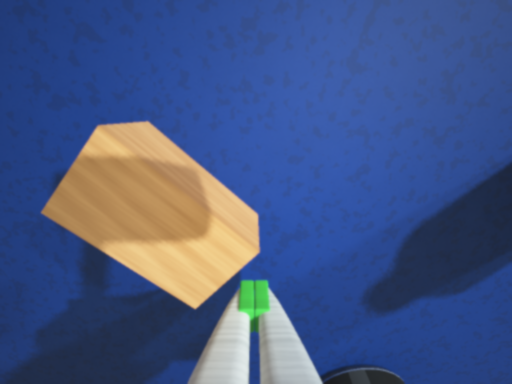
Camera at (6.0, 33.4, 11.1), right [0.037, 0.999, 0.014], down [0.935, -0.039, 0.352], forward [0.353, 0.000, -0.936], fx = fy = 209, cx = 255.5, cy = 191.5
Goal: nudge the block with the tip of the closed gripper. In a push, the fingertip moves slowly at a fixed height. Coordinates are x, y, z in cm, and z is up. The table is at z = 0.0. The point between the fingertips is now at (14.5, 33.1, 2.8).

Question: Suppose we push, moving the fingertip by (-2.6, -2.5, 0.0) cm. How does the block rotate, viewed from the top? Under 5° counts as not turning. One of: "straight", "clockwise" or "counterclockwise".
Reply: straight

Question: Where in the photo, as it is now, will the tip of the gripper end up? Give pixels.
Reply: (198, 250)

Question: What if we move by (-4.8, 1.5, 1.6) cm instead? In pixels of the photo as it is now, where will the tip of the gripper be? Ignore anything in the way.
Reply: (291, 221)

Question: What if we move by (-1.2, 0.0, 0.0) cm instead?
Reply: (253, 272)
